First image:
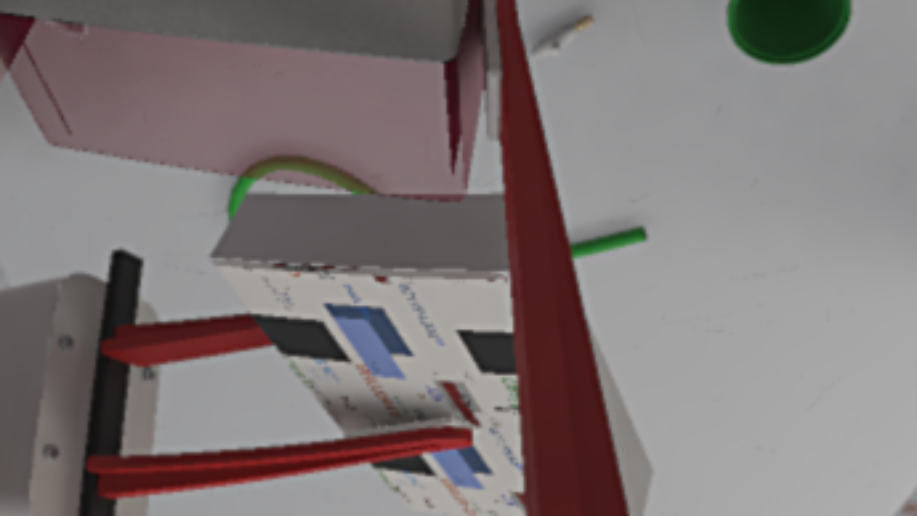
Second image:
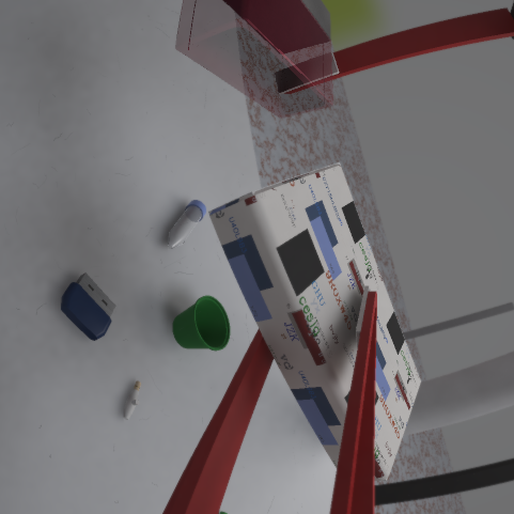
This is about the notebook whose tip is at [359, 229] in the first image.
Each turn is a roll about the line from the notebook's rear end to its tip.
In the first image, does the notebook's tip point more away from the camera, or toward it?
toward
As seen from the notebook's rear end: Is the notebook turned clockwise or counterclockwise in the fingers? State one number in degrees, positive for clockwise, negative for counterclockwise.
-13
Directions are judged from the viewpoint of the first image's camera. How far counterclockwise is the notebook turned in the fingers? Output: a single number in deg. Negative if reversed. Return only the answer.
-13
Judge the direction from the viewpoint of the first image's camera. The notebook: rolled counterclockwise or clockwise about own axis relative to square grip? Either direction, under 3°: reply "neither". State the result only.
clockwise
